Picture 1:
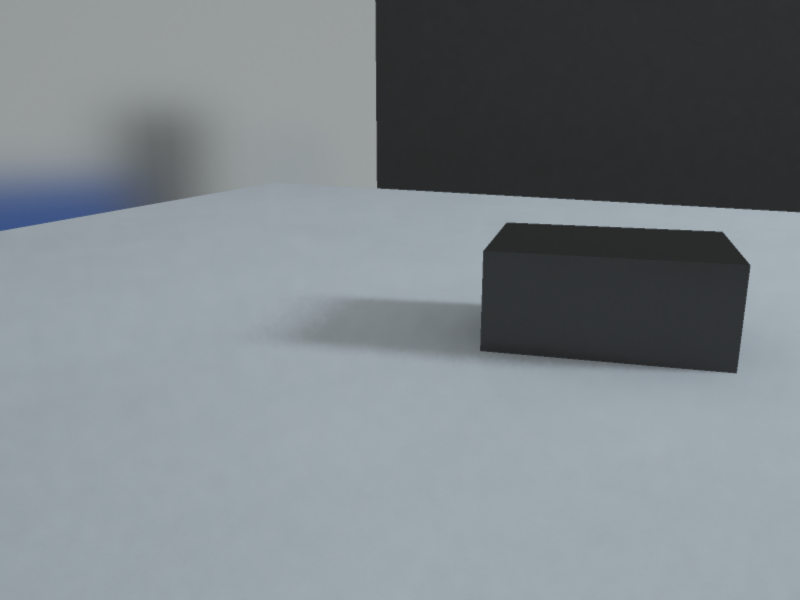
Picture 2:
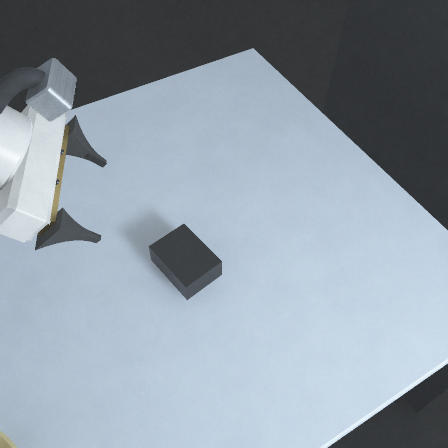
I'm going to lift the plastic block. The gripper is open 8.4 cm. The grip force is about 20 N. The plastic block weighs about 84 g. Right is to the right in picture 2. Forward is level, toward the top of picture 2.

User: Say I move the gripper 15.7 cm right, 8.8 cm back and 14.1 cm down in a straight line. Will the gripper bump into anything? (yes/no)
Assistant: yes
